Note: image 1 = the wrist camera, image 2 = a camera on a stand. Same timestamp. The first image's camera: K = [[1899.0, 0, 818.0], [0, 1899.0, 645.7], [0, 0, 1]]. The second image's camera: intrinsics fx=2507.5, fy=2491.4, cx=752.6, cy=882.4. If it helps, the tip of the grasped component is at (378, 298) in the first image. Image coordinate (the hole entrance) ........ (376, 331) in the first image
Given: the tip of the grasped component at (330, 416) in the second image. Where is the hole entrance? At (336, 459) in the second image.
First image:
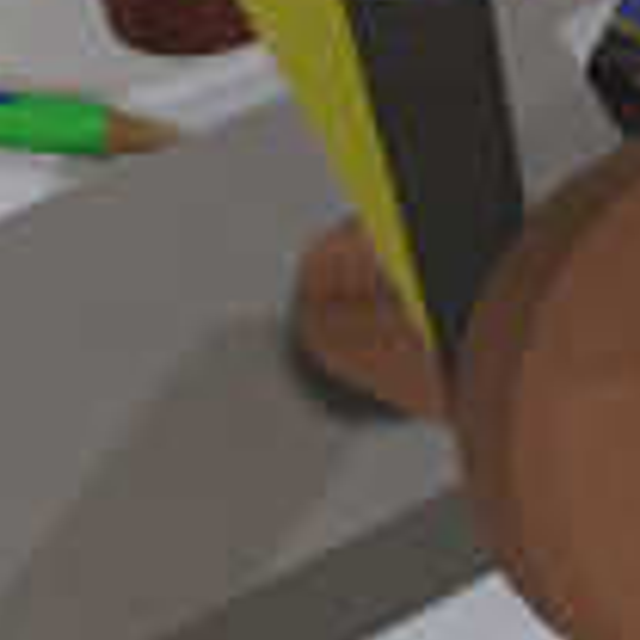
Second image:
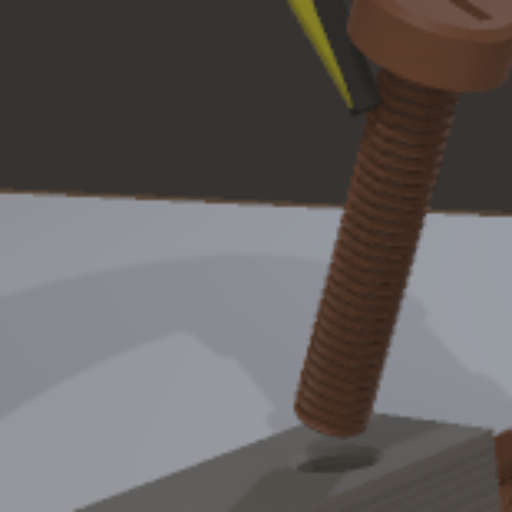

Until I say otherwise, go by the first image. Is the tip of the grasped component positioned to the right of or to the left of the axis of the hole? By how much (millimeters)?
0 mm
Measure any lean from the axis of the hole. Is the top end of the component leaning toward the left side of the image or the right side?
Right side
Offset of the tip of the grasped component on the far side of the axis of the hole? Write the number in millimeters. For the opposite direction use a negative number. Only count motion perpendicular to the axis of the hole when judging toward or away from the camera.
0
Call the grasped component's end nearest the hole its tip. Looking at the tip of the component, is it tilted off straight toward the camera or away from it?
Away
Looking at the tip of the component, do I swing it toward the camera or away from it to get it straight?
Toward
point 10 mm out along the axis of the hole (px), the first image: (379, 303)
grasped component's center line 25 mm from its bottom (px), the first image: (434, 317)
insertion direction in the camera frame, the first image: [-0.25, 0.16, 0.95]
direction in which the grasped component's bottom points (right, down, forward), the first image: [-0.43, -0.23, 0.87]
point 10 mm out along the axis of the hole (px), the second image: (331, 421)
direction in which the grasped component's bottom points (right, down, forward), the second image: [-0.32, 0.71, 0.62]
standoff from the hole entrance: 11 mm
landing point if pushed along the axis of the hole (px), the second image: (335, 459)
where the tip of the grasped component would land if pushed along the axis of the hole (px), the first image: (375, 330)
